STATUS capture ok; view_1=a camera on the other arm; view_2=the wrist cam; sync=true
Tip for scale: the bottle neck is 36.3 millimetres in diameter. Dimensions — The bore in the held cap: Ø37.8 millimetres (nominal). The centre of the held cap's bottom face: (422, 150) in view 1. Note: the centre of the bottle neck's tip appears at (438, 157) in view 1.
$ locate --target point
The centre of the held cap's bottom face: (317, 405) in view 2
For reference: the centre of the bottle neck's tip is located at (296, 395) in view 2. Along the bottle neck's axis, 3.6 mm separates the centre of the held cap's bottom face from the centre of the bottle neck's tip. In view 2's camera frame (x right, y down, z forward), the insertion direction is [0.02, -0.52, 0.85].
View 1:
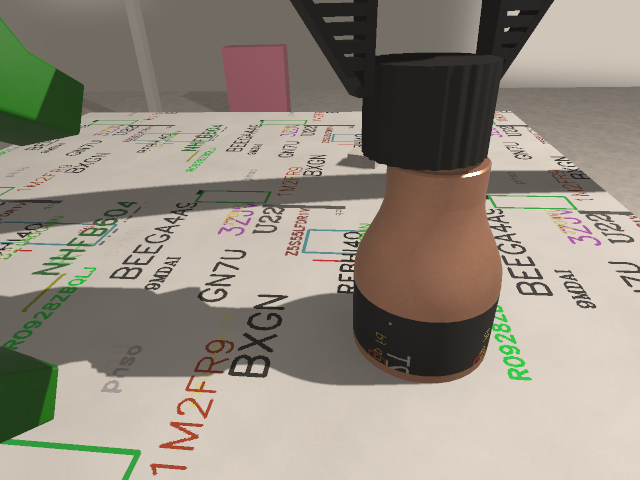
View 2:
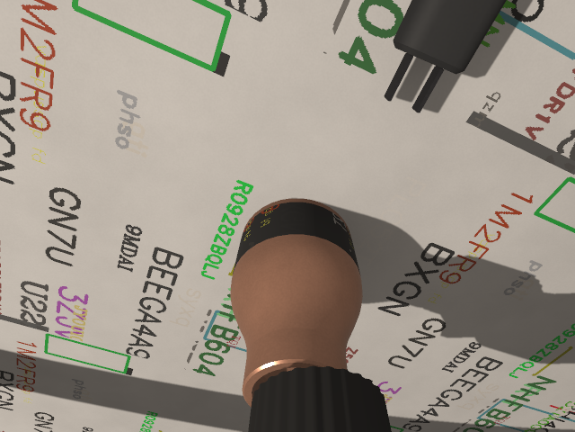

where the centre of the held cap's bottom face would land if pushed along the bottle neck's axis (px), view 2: (317, 394)
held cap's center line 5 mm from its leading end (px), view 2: (318, 421)

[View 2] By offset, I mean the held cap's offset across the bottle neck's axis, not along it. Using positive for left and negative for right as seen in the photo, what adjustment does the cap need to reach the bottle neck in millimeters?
+7.0 mm
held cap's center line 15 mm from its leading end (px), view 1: (426, 106)
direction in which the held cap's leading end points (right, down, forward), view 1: [0.03, 0.88, 0.48]
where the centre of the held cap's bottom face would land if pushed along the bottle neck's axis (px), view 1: (421, 160)
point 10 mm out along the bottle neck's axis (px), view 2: (296, 426)

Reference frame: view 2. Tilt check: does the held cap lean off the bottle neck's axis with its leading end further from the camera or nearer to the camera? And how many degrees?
nearer, 1.5°

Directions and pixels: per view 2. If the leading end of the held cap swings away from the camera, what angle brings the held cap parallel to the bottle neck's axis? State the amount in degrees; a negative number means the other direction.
1.5
